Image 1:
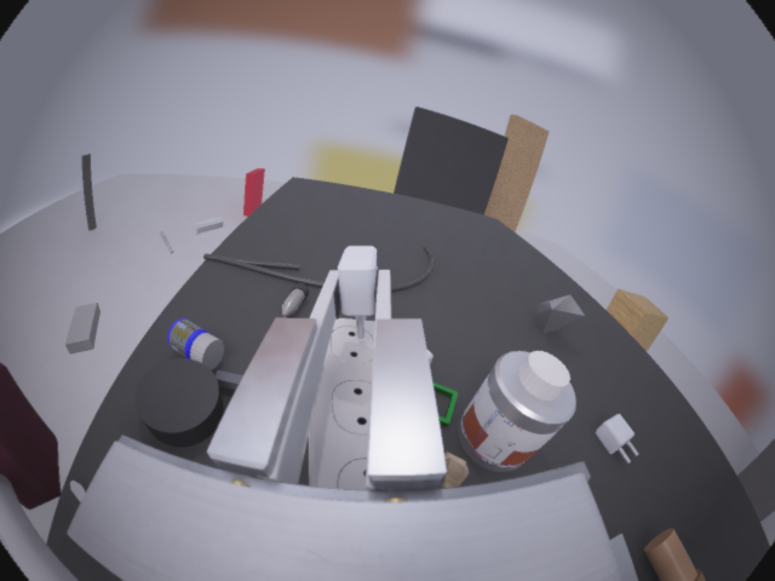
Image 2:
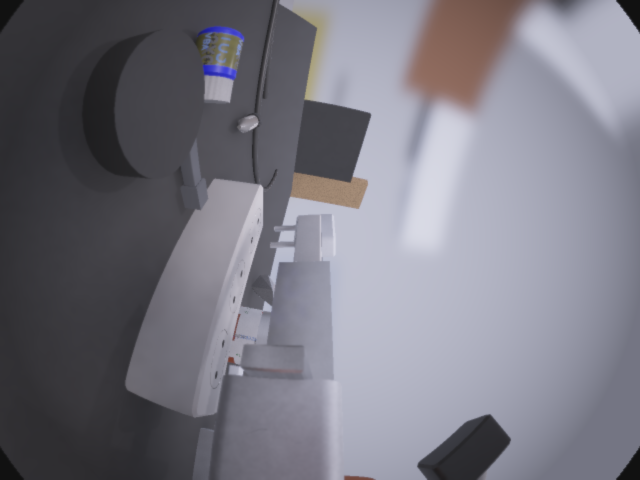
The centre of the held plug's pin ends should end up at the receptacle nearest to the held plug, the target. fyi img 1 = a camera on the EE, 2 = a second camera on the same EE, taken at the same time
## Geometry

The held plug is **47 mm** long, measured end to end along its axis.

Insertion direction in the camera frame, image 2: [-0.98, -0.17, -0.08]
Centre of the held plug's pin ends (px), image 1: (362, 327)

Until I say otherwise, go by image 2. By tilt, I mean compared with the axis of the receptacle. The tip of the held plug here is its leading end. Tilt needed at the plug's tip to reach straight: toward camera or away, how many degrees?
Toward, 7°
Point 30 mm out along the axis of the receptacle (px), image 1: (361, 305)

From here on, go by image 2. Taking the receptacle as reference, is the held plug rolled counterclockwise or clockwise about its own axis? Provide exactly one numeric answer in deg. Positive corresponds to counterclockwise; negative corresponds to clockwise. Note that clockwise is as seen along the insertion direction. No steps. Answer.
-10

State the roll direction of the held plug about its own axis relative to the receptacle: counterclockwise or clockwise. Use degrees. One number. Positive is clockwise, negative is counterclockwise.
10

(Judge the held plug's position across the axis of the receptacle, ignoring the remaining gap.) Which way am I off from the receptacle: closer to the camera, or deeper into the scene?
Deeper into the scene.

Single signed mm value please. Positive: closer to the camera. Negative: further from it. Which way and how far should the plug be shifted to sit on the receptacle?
2.6
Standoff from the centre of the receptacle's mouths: 0.0137 m
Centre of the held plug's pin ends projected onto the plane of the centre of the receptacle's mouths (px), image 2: (255, 233)
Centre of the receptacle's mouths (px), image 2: (255, 230)
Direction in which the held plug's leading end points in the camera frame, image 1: [0.00, 0.89, 0.46]
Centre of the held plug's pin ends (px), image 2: (272, 236)
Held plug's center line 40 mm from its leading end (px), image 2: (325, 234)
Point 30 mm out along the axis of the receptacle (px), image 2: (294, 237)
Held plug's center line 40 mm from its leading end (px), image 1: (358, 266)

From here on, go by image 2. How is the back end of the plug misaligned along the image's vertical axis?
Tilted up

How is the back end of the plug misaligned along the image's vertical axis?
Tilted up

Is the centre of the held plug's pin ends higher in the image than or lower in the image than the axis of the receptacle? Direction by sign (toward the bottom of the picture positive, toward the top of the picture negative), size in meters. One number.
0.0024

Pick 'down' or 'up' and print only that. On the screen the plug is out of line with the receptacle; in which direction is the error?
down
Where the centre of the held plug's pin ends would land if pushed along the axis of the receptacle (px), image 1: (358, 344)
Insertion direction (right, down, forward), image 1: [-0.22, 0.84, 0.49]
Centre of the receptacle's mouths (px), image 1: (352, 343)

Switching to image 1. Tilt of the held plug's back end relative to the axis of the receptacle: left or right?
Left

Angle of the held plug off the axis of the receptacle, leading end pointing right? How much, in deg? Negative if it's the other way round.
13

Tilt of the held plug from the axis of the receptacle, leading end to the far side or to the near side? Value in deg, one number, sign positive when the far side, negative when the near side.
-2
